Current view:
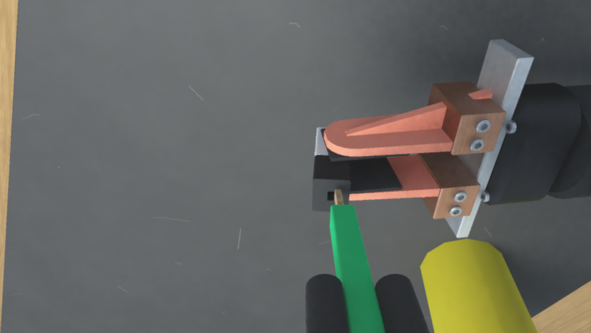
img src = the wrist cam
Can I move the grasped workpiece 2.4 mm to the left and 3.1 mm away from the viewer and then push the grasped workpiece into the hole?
Not yet. Swing the grasped workpiece's back end 5° to the left and 9° away from the viewer, pivoting on its tip. Then make that move, and slide it straight in.
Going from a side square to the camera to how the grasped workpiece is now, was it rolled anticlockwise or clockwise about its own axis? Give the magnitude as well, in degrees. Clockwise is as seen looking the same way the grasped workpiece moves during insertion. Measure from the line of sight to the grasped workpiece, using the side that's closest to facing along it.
Unclear from this view: somewhere between 29° clockwise and 1° clockwise. A closer look or another angle would help.
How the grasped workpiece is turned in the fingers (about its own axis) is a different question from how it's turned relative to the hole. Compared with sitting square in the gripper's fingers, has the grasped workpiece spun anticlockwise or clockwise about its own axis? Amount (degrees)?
Can't tell exactly from this view: probably between 9° clockwise and 18° anticlockwise. A closer look or another angle would help.
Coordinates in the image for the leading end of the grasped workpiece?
(337,194)
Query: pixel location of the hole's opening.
(330,196)
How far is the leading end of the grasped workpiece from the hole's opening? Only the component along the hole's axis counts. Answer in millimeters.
2.5 mm
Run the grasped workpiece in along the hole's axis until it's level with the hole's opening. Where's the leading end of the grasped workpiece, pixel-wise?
(337,189)
